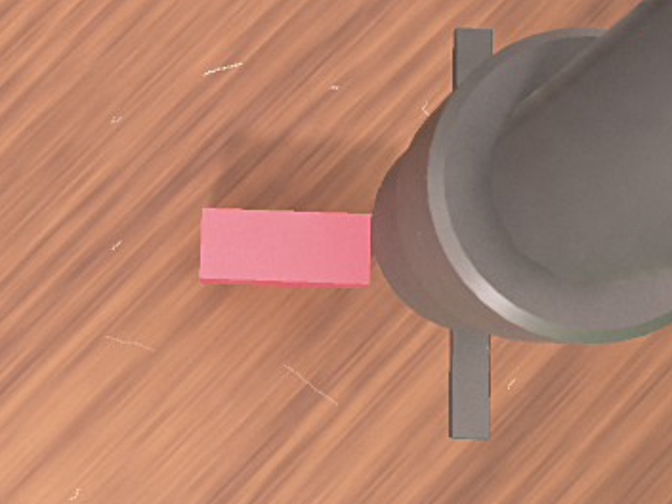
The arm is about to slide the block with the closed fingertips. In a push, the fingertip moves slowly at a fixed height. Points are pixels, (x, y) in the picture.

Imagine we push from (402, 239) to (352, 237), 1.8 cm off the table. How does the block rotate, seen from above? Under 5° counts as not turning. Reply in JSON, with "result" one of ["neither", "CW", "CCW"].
{"result": "neither"}
